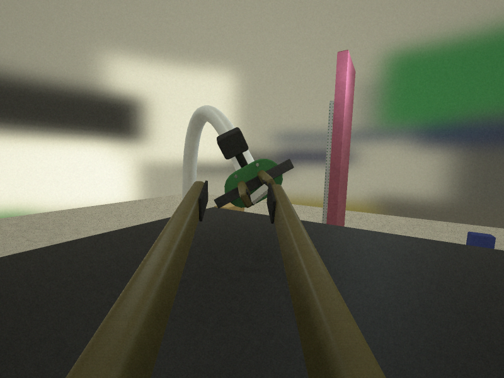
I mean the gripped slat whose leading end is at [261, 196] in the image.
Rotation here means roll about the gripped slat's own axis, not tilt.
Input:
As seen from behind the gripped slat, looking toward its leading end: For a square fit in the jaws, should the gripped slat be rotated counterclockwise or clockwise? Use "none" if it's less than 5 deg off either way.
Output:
Counterclockwise

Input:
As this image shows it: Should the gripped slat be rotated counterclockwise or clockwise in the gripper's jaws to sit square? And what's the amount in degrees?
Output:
11 deg clockwise
